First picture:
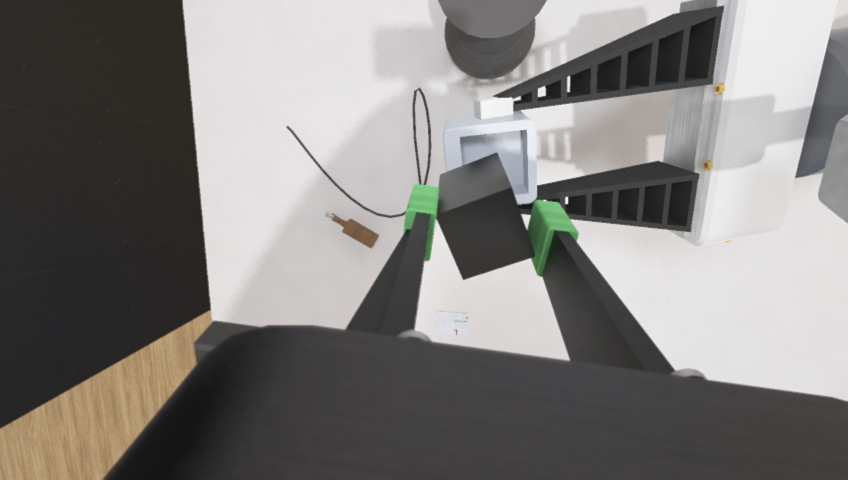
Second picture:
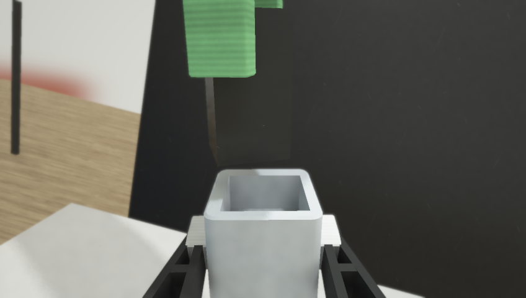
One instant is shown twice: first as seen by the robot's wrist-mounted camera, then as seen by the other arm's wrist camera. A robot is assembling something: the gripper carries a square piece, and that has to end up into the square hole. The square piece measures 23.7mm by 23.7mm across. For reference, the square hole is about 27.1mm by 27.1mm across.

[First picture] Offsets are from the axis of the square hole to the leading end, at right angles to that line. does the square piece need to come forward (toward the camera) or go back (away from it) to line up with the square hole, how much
forward, 4.8 mm
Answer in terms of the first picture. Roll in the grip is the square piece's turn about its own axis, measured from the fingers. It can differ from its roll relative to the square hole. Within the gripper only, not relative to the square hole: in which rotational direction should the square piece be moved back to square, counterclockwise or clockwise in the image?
Clockwise
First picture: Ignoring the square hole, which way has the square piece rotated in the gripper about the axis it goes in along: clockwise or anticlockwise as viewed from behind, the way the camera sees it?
anticlockwise
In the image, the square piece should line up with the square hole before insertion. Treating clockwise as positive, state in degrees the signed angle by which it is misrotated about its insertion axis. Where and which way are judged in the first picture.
-16°
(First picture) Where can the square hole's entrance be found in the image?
[494, 165]
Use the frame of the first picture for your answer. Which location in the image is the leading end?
[478, 190]
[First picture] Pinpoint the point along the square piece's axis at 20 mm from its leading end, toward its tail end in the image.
[481, 207]
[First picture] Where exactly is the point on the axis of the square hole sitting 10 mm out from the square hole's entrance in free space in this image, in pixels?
[497, 172]
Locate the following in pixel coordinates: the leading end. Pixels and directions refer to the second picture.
[246, 151]
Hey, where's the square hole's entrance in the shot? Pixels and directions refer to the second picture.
[264, 191]
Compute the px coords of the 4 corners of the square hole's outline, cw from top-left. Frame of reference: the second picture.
[229, 175], [299, 175], [310, 210], [219, 211]
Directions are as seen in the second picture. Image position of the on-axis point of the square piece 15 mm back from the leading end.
[245, 109]
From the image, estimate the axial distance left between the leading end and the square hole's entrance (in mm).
11.8
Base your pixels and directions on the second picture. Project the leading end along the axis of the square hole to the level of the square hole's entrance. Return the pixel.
[247, 181]
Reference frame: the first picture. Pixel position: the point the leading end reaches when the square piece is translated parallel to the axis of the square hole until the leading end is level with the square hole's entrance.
[477, 182]
